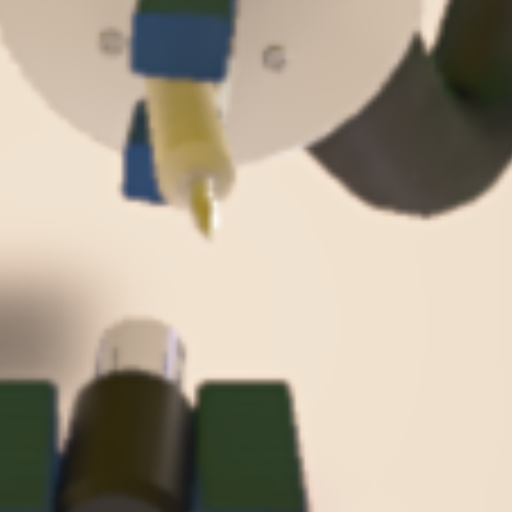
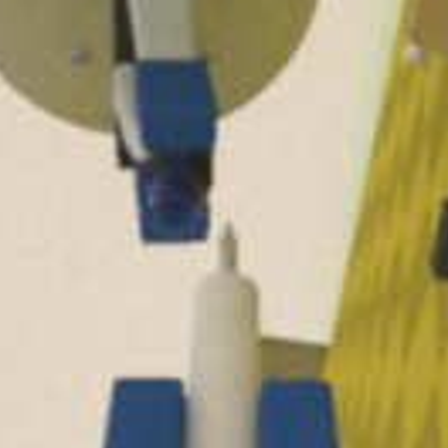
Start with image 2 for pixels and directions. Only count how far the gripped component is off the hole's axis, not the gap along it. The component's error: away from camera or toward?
Toward the camera.
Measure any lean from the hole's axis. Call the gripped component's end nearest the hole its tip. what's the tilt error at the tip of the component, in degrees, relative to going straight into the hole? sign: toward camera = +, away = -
+7°
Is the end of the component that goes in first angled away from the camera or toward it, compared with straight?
toward
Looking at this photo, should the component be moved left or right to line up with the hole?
It should be moved left.
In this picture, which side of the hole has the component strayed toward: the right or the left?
It has strayed toward the right.
